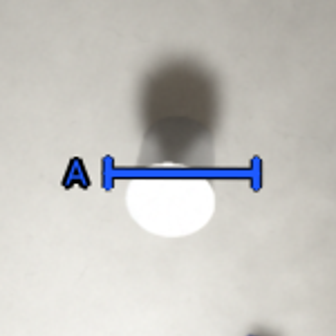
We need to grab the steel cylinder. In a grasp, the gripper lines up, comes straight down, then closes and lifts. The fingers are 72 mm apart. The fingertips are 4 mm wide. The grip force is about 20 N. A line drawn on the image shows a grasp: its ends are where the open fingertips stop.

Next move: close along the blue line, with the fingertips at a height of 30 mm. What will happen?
It's held firmly, and lifts cleanly.
